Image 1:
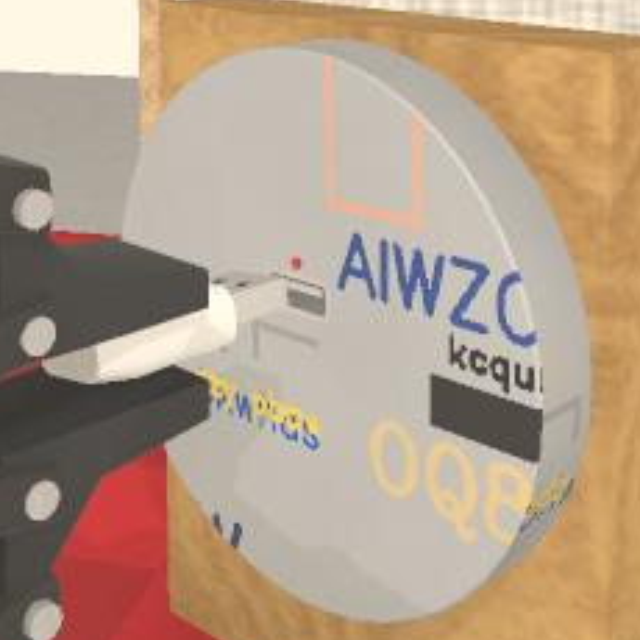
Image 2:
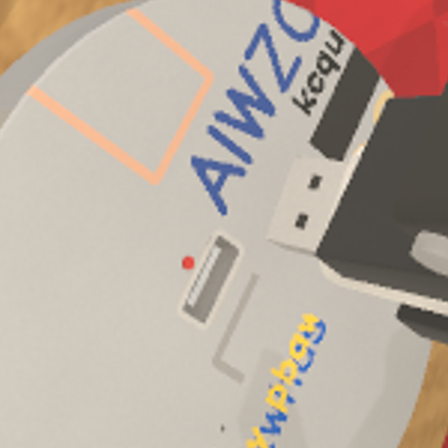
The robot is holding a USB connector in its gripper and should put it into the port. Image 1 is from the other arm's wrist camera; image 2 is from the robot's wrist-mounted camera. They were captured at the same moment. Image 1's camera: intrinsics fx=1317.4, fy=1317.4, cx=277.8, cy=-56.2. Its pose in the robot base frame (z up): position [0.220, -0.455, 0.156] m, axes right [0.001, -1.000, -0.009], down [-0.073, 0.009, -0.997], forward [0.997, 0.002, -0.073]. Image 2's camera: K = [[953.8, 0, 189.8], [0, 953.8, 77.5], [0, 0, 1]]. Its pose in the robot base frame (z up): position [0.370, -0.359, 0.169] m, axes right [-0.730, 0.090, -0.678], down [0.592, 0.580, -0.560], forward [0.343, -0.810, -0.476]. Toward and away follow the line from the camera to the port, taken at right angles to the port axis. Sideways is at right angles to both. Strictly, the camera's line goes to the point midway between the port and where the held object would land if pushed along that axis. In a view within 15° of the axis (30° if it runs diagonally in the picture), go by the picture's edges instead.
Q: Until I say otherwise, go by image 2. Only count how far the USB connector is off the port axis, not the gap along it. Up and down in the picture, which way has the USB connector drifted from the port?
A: Up

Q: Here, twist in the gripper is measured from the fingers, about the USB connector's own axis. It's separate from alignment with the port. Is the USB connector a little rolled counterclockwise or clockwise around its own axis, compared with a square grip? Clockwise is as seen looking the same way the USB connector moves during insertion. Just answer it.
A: Counterclockwise

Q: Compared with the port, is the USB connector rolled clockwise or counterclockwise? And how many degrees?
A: Counterclockwise, 8.8°

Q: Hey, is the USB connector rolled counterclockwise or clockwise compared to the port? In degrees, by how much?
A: Counterclockwise, 8.8°

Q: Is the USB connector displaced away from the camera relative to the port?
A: No

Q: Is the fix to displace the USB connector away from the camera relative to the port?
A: Yes
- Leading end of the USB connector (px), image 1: [260, 288]
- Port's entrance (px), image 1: [297, 294]
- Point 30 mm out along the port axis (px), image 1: [160, 343]
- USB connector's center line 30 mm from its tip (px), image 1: [96, 343]
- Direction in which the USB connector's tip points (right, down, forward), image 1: [0.73, -0.07, 0.68]
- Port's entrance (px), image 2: [211, 279]
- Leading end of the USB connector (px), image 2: [290, 202]
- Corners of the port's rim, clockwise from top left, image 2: [218, 234], [240, 250], [204, 324], [181, 309]
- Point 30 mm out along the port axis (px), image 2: [356, 315]
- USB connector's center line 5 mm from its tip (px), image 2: [316, 207]
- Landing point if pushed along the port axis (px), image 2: [205, 191]
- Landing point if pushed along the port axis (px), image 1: [344, 259]

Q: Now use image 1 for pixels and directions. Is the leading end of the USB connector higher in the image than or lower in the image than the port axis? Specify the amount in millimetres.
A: Higher, 2.7 mm

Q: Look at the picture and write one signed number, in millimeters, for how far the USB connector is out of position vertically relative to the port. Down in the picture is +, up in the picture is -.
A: -2.7 mm
